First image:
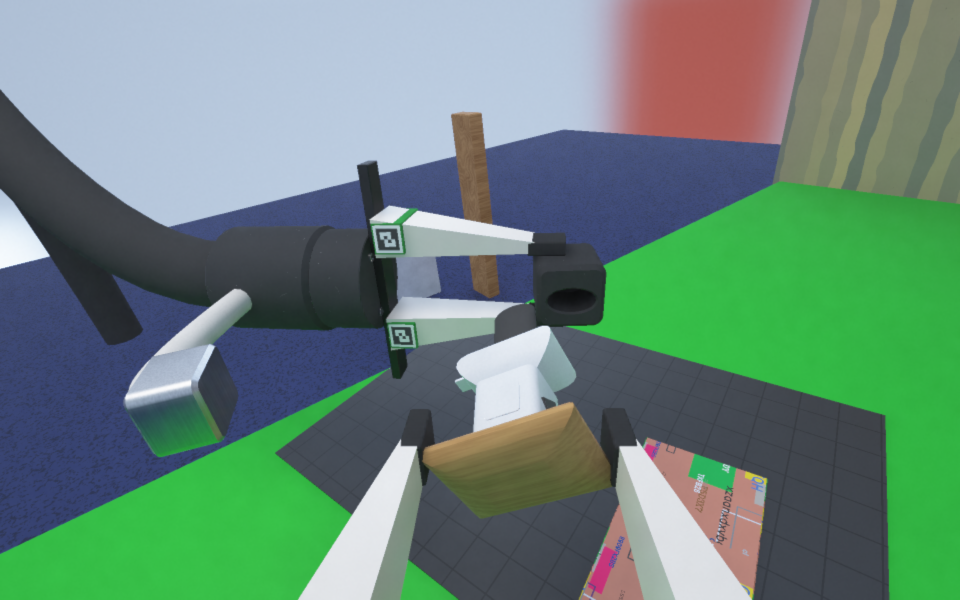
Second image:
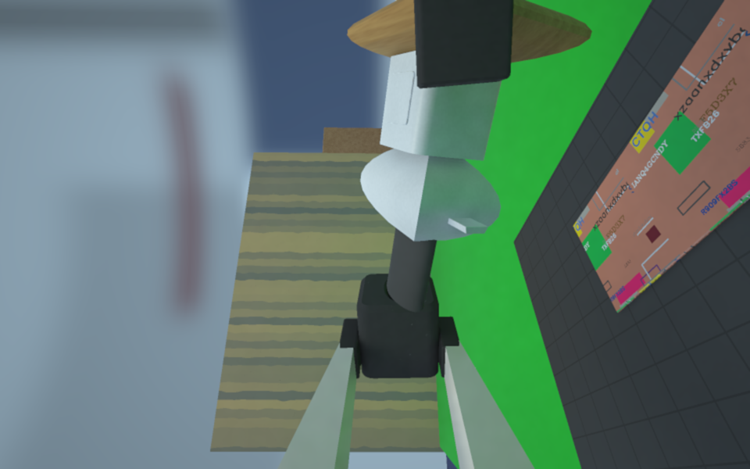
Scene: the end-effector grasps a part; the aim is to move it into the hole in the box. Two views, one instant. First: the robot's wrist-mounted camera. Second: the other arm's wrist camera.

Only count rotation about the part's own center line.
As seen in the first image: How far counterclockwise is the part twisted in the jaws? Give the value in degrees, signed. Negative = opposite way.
25
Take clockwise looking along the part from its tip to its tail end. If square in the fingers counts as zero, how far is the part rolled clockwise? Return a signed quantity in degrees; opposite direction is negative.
25
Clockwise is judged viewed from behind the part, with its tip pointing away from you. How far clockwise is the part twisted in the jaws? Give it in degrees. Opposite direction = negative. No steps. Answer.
-25
